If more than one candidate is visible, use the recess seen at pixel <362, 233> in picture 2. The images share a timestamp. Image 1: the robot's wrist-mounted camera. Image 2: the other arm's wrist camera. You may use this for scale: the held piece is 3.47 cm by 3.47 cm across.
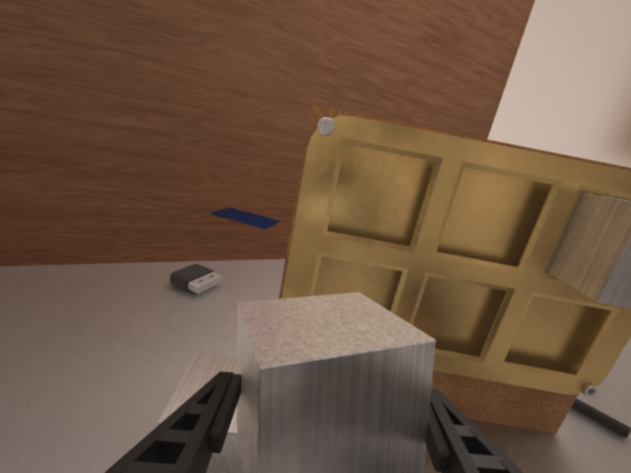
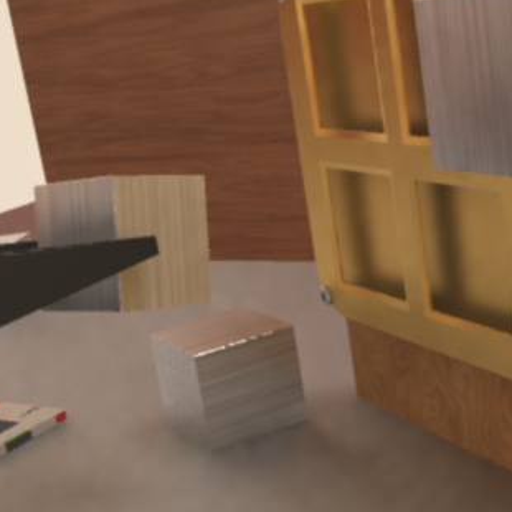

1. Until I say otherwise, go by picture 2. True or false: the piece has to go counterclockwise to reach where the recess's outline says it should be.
False.
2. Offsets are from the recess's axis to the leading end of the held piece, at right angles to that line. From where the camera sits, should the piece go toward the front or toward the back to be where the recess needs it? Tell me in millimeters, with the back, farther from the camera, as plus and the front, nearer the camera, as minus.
-18.8 mm
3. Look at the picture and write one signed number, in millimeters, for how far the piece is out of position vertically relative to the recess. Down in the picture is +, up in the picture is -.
-12.1 mm
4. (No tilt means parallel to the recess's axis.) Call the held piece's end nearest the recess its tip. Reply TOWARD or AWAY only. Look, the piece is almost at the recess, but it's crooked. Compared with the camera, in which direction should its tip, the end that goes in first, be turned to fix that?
TOWARD
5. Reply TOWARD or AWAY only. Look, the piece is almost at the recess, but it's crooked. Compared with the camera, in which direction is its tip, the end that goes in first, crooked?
AWAY
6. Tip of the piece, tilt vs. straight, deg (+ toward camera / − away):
-23.0°
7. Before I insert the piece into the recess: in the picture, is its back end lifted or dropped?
Lifted
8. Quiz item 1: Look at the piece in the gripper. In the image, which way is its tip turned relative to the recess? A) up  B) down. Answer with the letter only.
B
